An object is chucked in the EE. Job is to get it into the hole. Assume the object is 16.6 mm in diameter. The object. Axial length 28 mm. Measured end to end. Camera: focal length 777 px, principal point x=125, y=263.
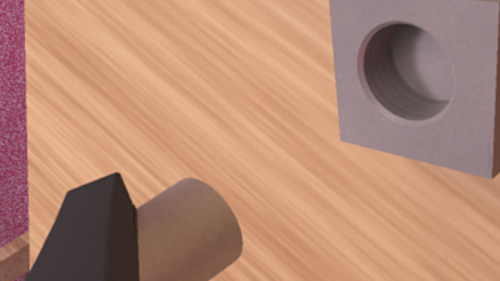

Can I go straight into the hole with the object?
Yes. It's lined up and straight, so slide it straight in.

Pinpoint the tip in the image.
x=206, y=221

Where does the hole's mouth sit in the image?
x=403, y=75

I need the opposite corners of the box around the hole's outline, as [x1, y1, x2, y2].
[360, 25, 451, 122]

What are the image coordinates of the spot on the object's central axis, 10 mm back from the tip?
x=163, y=251

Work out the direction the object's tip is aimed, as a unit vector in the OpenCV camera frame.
[0.75, -0.51, 0.42]

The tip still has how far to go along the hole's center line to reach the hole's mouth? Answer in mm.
59.1 mm

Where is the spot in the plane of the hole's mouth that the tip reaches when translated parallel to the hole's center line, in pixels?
x=412, y=77

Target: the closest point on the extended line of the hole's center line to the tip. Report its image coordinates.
x=198, y=217
